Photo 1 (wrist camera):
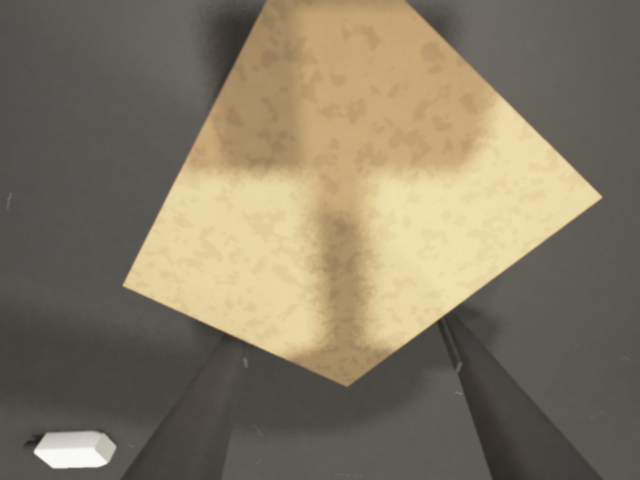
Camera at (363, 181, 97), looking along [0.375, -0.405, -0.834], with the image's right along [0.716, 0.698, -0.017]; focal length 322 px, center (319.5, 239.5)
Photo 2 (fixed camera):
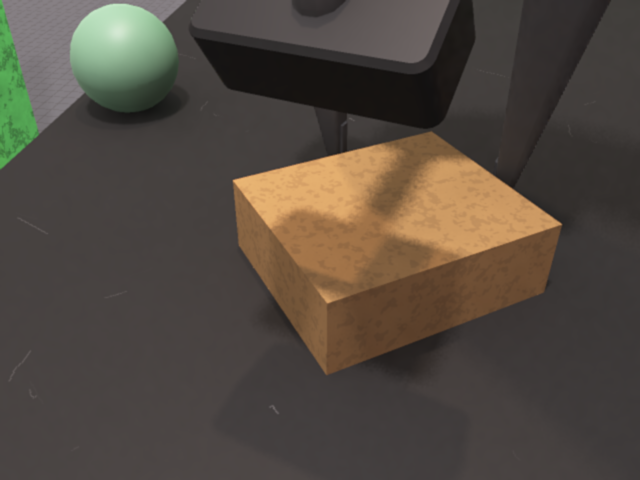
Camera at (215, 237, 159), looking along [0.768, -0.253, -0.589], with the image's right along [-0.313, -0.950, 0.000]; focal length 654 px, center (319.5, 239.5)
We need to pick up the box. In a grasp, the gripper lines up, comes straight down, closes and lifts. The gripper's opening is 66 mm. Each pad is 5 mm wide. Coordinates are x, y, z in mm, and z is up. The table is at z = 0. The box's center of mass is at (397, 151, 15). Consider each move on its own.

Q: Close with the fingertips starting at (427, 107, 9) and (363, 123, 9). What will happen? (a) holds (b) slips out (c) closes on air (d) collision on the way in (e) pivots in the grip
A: d

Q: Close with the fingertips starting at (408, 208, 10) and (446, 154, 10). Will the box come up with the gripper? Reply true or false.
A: false
